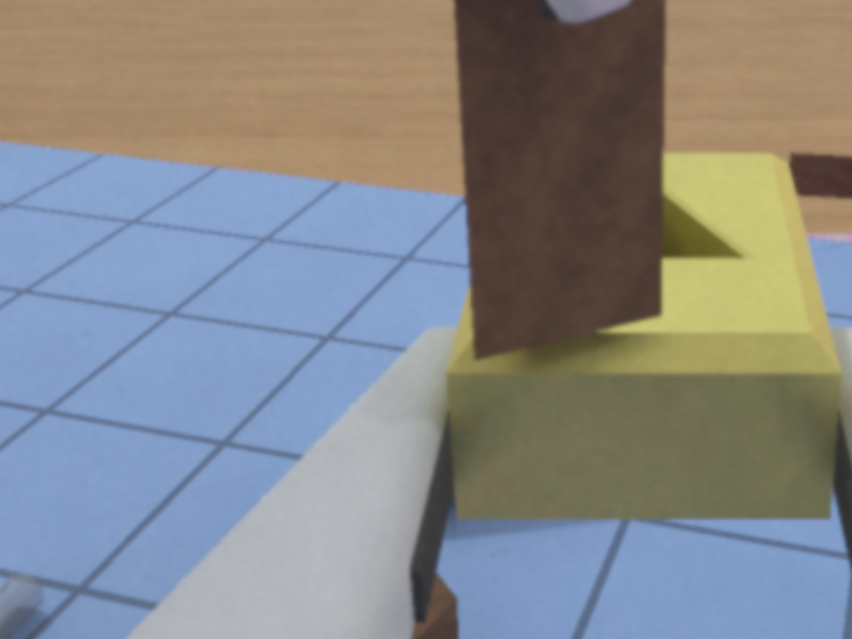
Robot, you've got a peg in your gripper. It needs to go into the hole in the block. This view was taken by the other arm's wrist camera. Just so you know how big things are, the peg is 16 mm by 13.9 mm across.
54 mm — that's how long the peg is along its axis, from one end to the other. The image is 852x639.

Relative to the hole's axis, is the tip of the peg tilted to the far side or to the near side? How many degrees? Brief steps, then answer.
If it were straight, the peg would be seen about 57° from end-on
It's seen about 57° from end-on
Its rear end leans 57 - 57 = 0°
Answer: 0°

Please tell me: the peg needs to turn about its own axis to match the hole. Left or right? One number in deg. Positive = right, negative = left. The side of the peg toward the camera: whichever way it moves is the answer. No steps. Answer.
-23

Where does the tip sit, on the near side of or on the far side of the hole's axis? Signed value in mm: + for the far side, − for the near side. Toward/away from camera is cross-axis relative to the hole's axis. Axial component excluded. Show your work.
Tip at x=551, y=308, hole at x=657, y=230
Gap along the axis ≈ 2.9 mm
Pushed straight in, it lands at x=552, y=337
Its miss has a component of 105.3 px to the near side
Scale that way ≈ 5.81 px/mm
Offset = 105.3 / 5.81 = 18.1 mm
Answer: -18.1

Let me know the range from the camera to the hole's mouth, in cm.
11.9 cm

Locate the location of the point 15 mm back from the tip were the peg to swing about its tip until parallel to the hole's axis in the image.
x=546, y=146

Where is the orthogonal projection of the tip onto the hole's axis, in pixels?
x=657, y=203
